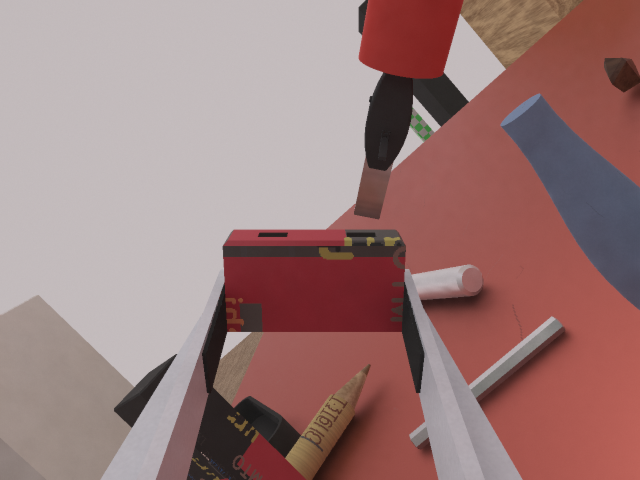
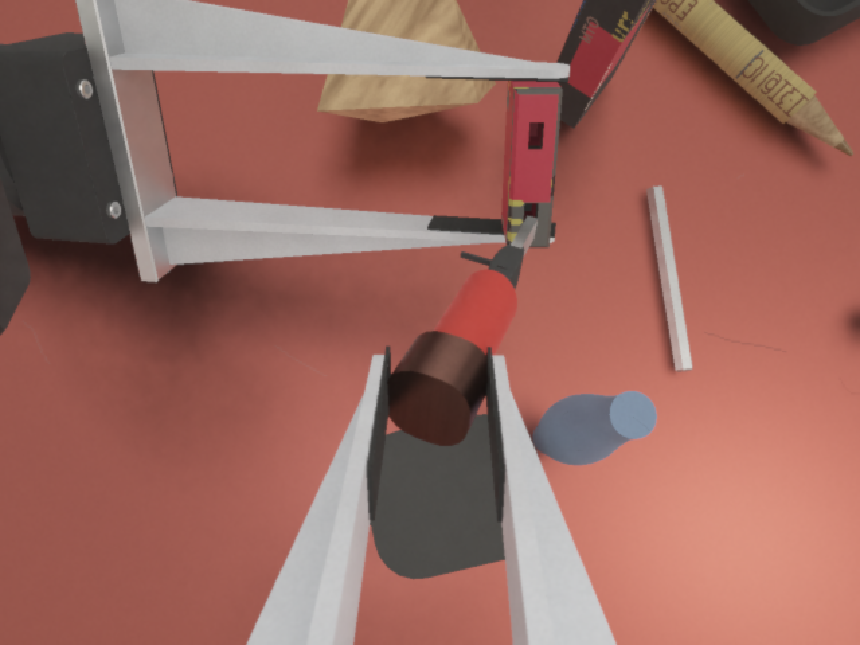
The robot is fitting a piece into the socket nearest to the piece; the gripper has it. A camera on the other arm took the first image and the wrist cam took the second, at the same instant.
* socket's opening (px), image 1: (361, 234)
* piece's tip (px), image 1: (366, 213)
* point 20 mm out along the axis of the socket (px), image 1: (363, 147)
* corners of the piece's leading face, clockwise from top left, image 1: (354, 208), (379, 213), (379, 219), (353, 214)
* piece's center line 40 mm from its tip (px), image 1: (407, 34)
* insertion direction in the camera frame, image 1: [0.00, 0.96, 0.29]
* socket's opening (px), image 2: (530, 215)
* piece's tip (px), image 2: (531, 226)
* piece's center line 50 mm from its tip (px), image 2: (464, 343)
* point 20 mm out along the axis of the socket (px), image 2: (539, 246)
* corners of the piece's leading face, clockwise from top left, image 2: (528, 215), (538, 218), (534, 238), (524, 235)
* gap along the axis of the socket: 5.1 mm
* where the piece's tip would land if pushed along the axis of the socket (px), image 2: (529, 219)
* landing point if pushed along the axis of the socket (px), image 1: (366, 235)
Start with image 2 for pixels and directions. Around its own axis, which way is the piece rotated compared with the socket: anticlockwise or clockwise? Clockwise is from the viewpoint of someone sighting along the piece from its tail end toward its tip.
clockwise
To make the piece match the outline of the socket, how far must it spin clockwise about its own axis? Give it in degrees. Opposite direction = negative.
-7
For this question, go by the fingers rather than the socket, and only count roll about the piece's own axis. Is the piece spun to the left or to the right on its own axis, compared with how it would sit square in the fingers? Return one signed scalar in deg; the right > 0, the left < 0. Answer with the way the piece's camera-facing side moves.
6
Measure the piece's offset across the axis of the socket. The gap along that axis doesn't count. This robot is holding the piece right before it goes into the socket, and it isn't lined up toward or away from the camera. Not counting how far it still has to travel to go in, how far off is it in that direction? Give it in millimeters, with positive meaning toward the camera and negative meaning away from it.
-1.0 mm
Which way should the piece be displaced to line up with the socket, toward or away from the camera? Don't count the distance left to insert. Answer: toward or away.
toward
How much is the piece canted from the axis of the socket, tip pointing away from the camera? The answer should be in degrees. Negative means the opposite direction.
-1
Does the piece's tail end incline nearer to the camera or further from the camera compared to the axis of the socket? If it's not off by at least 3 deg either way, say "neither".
neither
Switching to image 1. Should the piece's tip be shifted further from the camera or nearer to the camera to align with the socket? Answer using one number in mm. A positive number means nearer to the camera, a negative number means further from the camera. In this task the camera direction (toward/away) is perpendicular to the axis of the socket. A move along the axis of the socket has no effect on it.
-0.2
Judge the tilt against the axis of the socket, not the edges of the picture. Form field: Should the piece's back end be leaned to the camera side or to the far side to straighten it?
The back end should be leaned 20° to the far side.
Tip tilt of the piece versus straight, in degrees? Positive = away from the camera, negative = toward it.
+20°
